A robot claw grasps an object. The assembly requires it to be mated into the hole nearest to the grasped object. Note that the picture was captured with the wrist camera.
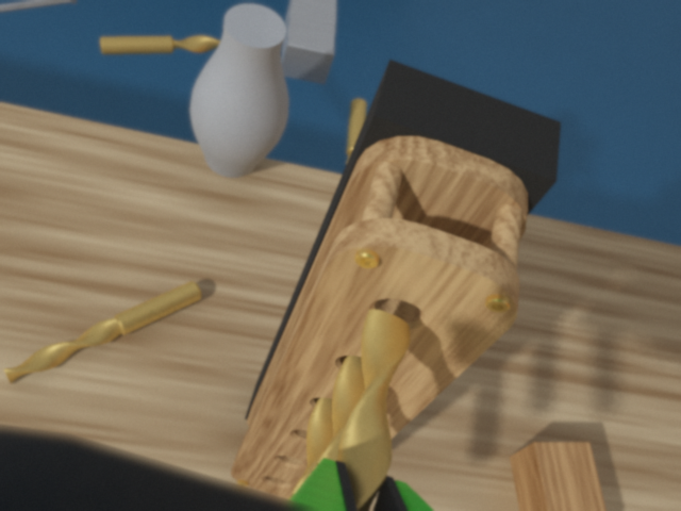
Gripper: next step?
Shift the object 1.2 mm to the right and 3.7 mm further from the camera. Then push it straight in.
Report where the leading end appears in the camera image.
(389, 319)
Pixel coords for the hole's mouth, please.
(397, 314)
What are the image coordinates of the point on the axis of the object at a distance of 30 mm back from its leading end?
(359, 484)
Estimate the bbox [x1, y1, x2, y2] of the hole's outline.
[373, 301, 420, 327]
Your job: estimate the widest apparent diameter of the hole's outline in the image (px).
48 px
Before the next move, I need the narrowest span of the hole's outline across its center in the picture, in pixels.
24 px
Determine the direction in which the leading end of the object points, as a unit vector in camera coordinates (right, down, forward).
[0.19, -0.80, 0.56]
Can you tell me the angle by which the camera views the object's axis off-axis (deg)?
60°
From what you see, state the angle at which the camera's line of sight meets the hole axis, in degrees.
60°
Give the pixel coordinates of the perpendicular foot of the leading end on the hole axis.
(393, 330)
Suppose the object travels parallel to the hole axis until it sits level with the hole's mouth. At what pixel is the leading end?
(392, 303)
